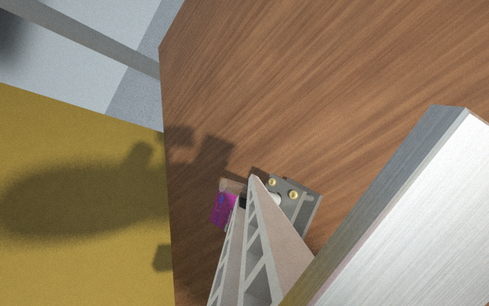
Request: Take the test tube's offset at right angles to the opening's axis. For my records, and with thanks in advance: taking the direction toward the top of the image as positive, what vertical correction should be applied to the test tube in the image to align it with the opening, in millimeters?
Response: +1 mm
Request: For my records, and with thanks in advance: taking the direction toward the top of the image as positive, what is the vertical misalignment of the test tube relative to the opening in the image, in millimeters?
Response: -1 mm
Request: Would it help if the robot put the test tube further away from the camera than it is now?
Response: Yes
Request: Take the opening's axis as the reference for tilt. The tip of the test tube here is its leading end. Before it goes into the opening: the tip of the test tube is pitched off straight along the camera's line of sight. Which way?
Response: Toward the lens
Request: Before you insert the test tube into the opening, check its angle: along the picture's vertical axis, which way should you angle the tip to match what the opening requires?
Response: Up
